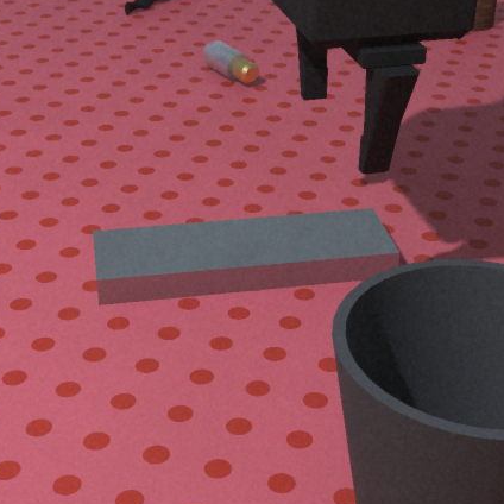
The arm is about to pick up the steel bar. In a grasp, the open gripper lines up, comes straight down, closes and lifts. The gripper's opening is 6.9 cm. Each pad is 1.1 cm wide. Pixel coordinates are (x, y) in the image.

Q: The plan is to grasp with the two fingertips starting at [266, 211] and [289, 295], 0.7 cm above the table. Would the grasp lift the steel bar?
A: Yes.
